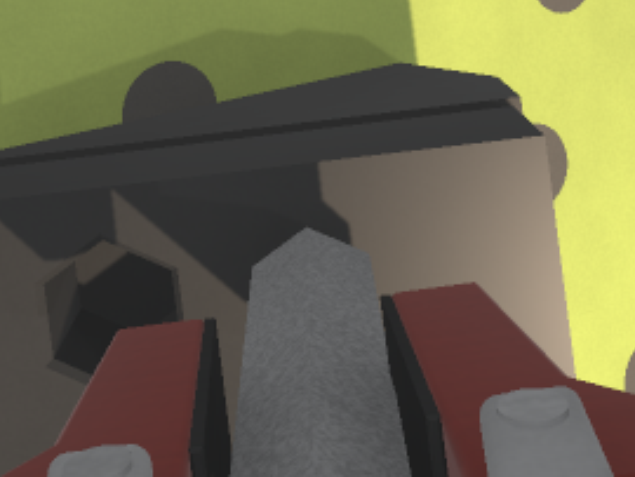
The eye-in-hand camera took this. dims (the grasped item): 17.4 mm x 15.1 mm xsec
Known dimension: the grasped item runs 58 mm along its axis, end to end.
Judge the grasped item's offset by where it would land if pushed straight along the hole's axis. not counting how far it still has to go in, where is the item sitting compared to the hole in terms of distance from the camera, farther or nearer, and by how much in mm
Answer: nearer, 11.4 mm
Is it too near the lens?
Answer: Yes
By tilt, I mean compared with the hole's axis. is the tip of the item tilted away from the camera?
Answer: no
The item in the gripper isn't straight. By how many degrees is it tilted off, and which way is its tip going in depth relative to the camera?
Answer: 2°, tip toward the camera
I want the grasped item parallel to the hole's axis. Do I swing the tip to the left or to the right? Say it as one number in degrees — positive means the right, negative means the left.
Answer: 1
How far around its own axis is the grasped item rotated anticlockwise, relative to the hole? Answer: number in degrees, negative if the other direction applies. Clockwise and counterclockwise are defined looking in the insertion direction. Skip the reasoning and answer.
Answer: 0
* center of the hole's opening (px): [110, 317]
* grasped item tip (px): [315, 293]
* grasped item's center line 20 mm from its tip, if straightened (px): [317, 365]
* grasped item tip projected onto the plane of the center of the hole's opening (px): [314, 279]
